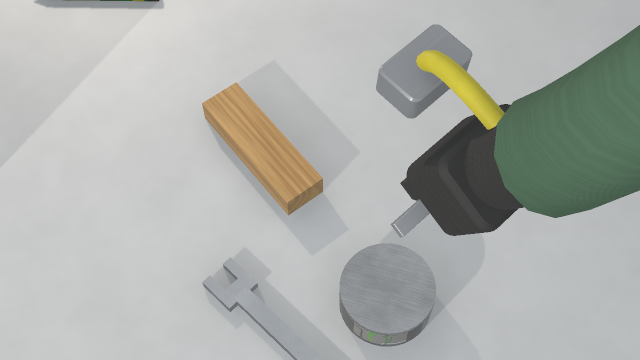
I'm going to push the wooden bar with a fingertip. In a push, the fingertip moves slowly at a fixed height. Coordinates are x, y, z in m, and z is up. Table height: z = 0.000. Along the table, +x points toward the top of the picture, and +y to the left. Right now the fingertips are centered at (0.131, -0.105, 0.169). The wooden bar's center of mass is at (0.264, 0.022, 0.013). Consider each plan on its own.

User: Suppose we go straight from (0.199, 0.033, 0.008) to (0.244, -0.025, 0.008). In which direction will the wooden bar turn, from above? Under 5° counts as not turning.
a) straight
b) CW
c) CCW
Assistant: c

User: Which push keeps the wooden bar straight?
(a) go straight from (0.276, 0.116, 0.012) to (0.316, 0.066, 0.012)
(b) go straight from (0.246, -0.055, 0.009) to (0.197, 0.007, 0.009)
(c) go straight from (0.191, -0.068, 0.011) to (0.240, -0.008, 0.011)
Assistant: (c)
